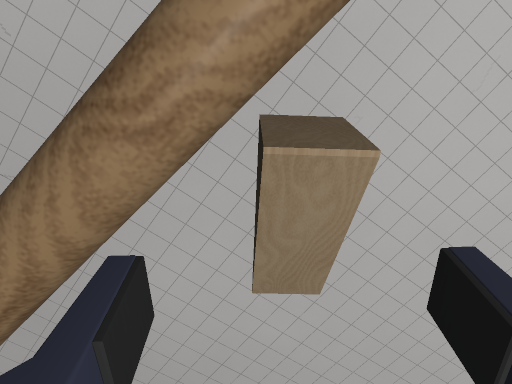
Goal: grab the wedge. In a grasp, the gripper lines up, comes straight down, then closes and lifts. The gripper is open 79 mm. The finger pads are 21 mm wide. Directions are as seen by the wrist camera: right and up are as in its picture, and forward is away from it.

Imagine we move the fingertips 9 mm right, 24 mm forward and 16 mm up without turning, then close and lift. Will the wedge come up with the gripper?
Yes

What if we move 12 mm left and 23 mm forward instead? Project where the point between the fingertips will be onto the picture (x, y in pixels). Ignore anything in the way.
(251, 265)

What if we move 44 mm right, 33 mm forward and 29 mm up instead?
(399, 181)
